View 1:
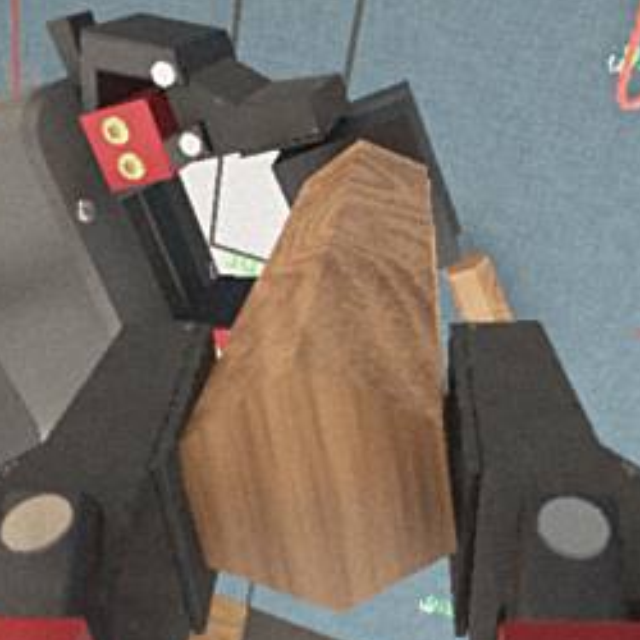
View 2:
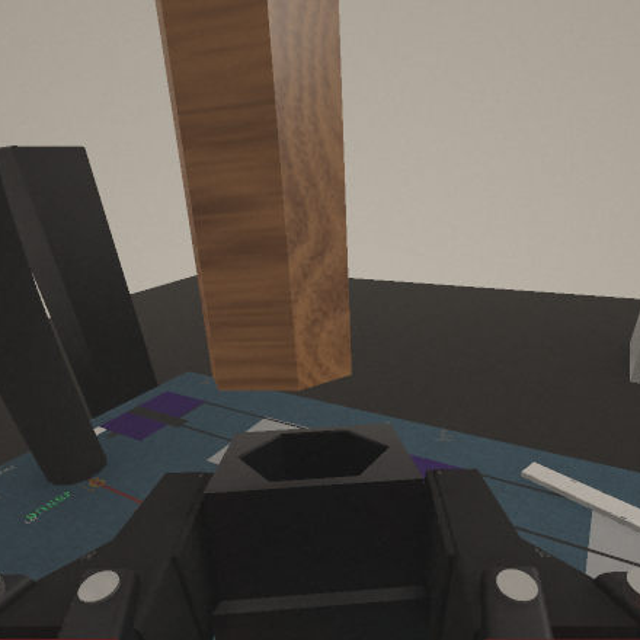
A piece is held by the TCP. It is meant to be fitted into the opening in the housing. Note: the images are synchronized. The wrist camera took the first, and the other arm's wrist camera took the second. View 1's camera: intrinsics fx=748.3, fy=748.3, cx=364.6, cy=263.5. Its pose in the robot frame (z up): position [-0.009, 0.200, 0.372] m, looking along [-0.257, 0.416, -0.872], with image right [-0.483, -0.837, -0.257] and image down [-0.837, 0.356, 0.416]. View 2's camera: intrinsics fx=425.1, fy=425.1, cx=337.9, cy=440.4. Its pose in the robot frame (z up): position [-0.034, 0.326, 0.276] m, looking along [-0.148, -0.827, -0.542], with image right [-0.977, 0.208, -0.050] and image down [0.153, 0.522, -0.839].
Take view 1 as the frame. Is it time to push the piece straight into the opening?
No. Roll the piece 14° counterclockwise, as seen from its back end. Shift the piece 6.0 mm away from the camera. Then slide it straight in.
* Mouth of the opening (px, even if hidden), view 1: [367, 215]
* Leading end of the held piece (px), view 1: [370, 207]
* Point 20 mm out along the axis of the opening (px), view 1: [364, 248]
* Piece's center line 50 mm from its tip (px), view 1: [348, 328]
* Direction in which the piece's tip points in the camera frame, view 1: [0.06, -0.37, 0.93]
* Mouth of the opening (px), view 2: [313, 451]
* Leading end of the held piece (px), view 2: [279, 375]
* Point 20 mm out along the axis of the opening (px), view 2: [306, 341]
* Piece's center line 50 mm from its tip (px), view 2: [245, 18]
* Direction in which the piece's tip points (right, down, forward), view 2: [0.05, 0.93, 0.36]
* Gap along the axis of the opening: 14.0 mm
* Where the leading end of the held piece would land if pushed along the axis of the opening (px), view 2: [286, 448]
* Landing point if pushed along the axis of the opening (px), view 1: [372, 187]
